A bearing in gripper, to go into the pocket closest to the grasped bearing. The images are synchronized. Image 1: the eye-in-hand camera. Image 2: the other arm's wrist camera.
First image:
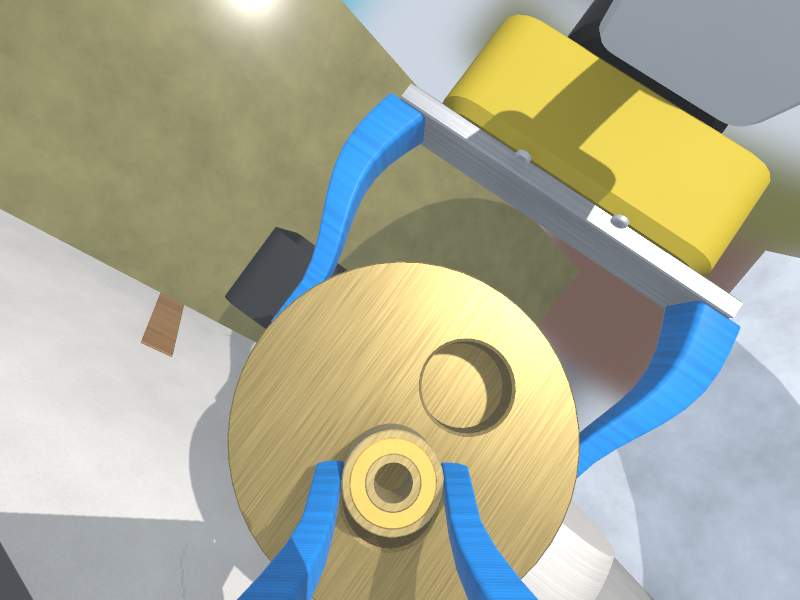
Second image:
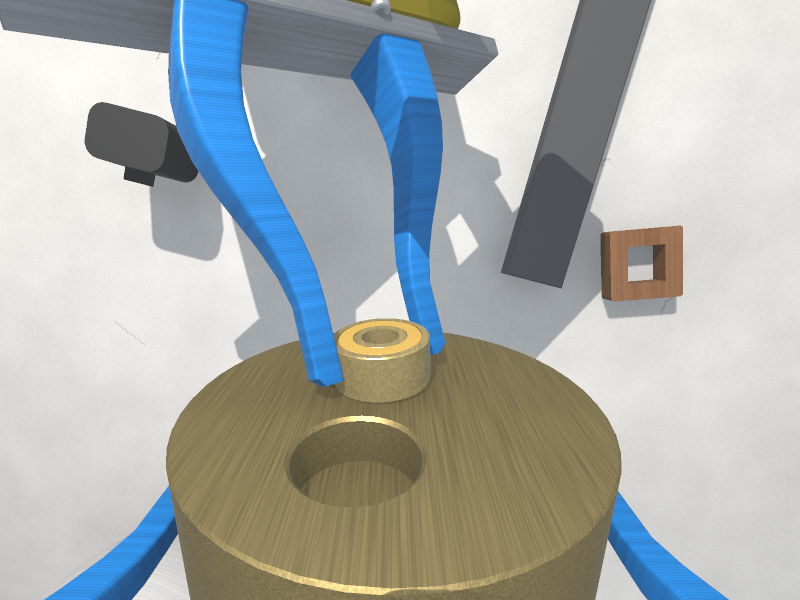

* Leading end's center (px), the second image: x=382, y=375
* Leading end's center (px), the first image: x=390, y=471
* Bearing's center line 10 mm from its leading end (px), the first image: x=393, y=482
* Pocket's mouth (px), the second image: x=368, y=369
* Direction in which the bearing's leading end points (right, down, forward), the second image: [0.05, 0.94, 0.34]
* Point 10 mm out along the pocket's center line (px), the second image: x=367, y=332
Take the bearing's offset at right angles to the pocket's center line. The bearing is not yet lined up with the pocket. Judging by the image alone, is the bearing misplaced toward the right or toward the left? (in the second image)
Toward the right
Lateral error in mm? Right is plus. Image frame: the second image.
3 mm
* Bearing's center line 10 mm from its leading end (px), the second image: x=380, y=337
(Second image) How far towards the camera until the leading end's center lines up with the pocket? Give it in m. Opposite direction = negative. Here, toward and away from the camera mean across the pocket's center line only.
-0.006
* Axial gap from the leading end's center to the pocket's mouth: 0.001 m
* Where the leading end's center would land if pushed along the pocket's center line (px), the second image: x=382, y=380
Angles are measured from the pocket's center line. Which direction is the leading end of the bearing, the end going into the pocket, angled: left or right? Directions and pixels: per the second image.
right
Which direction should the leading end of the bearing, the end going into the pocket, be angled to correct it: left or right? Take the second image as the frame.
left
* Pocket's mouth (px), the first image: x=389, y=499
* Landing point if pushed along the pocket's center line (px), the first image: x=390, y=470
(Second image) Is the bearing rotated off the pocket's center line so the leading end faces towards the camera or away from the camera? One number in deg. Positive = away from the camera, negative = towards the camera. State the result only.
2
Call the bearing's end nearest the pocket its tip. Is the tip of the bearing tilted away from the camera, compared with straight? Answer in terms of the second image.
Yes
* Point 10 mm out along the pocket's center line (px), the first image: x=388, y=513
